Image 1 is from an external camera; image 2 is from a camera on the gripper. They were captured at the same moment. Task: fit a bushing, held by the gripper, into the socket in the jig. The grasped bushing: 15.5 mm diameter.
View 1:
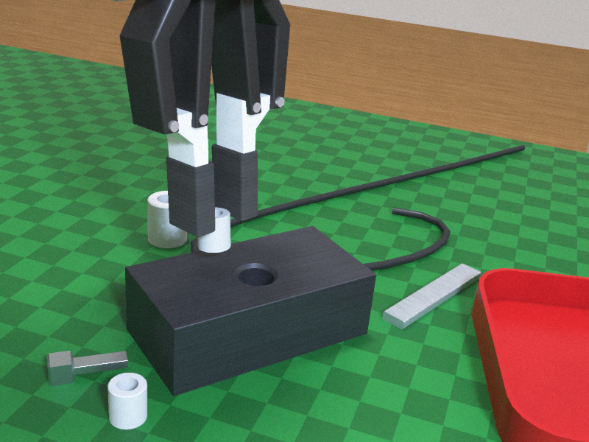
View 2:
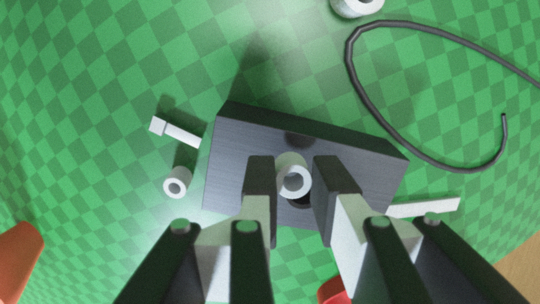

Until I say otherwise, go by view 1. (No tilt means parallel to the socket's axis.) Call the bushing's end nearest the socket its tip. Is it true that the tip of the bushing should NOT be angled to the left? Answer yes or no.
no
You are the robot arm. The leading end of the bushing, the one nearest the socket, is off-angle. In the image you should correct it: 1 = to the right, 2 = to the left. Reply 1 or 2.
2
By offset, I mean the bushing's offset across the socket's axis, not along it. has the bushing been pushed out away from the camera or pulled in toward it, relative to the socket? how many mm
pushed out away from the camera, 8 mm
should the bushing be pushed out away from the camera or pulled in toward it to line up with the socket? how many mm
pulled in toward the camera, 8 mm
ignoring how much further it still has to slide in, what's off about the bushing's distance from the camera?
it's too far
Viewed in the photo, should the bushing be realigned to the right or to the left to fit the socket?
Right
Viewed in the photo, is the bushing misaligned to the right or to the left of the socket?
Left
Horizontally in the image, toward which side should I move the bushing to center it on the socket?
The right.
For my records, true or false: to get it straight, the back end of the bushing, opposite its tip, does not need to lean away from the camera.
True
